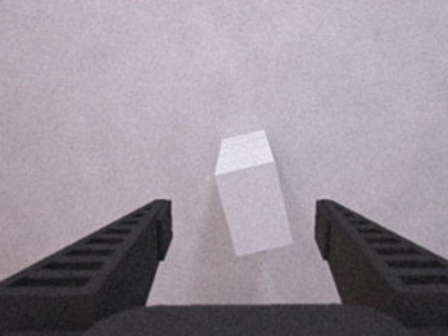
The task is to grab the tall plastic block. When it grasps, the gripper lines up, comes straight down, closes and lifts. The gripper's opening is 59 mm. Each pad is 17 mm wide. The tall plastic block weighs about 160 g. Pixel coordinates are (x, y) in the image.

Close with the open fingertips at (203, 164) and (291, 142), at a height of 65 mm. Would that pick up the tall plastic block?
Yes
